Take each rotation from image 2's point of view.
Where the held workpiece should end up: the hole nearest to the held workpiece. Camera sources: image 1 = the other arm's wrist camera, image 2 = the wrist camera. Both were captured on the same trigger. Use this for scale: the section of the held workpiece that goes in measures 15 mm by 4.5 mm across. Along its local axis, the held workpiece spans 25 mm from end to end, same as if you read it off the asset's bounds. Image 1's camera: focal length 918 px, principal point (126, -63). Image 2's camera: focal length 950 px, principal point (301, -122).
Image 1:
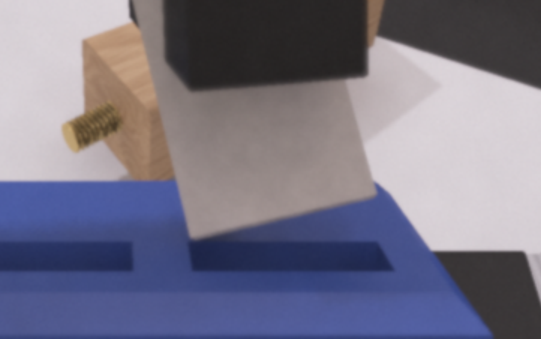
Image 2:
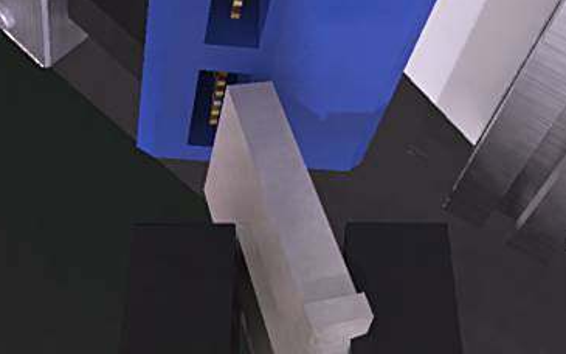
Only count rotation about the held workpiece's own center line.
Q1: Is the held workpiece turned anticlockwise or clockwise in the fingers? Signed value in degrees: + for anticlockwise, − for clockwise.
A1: -11.7
